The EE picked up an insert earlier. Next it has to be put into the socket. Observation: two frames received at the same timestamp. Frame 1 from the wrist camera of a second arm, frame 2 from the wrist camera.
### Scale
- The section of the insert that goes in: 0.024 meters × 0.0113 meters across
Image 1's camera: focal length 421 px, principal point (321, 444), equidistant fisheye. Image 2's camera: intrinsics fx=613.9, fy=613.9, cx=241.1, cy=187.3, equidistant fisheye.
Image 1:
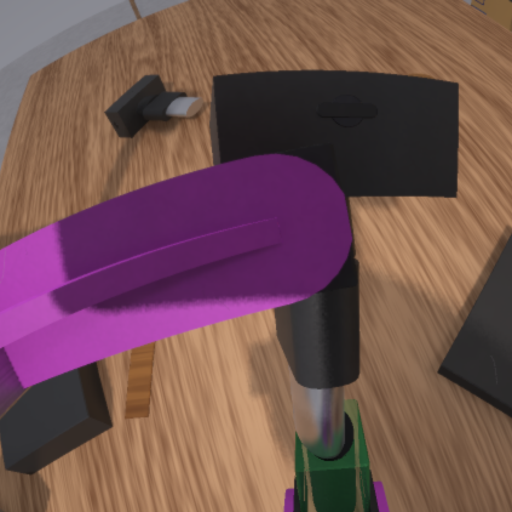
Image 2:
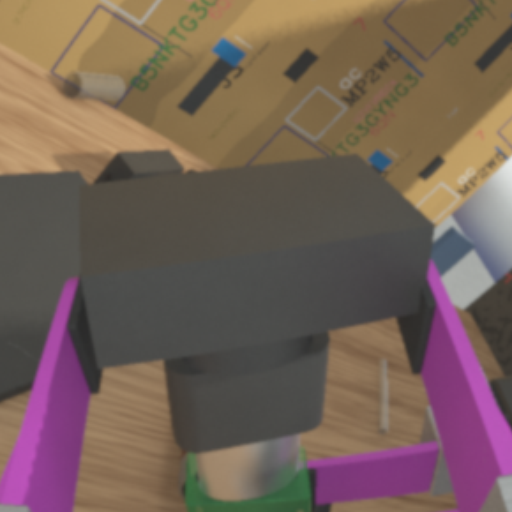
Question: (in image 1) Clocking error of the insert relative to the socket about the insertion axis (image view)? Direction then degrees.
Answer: CCW 13 deg
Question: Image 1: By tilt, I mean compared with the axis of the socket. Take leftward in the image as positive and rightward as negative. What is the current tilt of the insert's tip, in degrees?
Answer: 2°
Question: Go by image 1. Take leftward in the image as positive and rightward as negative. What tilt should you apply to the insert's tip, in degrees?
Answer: -2°
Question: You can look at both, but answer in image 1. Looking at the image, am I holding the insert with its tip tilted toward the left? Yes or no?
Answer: Yes
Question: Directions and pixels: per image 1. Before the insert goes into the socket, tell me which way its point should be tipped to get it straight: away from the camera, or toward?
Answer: Toward
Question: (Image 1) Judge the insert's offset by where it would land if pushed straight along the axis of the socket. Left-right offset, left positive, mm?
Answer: 3 mm
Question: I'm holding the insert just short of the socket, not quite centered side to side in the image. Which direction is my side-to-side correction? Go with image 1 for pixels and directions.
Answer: Rightward.
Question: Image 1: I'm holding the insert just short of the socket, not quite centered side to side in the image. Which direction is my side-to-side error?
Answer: Leftward.
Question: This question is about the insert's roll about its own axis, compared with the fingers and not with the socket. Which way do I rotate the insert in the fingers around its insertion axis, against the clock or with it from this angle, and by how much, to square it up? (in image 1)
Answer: With the clock, 13°
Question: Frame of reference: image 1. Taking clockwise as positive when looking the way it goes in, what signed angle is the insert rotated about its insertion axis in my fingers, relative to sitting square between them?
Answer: -13°
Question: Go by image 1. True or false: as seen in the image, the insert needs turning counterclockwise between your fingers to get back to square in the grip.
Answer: False
